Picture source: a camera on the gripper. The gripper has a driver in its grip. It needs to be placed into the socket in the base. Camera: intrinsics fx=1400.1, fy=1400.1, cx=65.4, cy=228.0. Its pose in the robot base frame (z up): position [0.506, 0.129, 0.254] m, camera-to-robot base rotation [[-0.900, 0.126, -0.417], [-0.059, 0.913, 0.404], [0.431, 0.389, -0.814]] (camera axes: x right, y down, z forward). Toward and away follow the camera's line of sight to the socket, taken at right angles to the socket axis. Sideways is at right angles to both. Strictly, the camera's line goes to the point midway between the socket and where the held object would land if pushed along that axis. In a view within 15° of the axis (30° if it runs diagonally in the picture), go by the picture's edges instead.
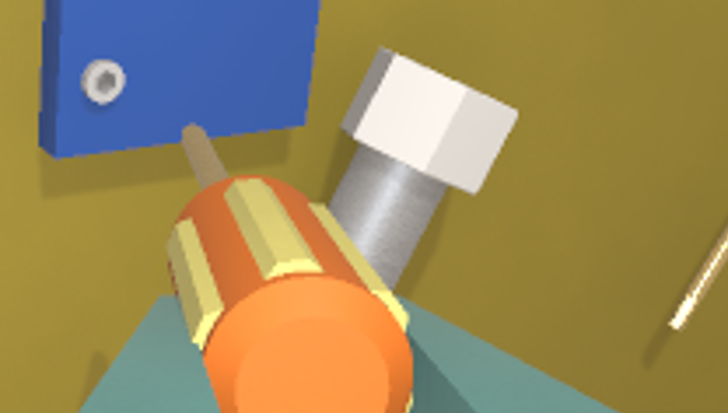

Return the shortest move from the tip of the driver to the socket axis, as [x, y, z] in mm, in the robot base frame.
[-0.7, 1.5, 0.0]
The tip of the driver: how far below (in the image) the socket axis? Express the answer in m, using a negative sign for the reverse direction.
-0.0009
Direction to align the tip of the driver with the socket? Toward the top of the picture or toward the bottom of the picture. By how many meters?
down, 0.0009 m
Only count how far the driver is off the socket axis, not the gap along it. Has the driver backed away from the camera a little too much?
No
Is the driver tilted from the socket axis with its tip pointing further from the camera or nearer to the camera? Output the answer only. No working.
further
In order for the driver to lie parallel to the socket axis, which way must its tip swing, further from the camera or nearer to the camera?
nearer
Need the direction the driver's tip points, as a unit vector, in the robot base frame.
[-0.44, 0.16, -0.89]
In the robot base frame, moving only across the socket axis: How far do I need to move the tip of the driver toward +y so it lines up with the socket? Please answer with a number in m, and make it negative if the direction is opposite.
0.0015
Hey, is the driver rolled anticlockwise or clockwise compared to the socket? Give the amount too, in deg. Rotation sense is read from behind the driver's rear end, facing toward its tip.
Can't tell exactly from this view: probably between 9° clockwise and 35° anticlockwise. I'd look again from closer, or from another side.
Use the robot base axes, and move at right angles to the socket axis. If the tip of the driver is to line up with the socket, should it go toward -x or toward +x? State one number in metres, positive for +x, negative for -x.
-0.0007
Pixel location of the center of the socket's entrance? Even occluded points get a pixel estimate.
[105, 82]
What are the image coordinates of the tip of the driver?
[192, 135]
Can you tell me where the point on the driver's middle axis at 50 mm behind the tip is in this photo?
[221, 197]
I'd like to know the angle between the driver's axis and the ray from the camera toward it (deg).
12°
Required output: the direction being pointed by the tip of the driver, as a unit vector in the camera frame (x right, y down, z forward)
[0.00, -0.25, 0.97]
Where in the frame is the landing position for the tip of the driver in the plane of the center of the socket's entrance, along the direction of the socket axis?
[102, 75]
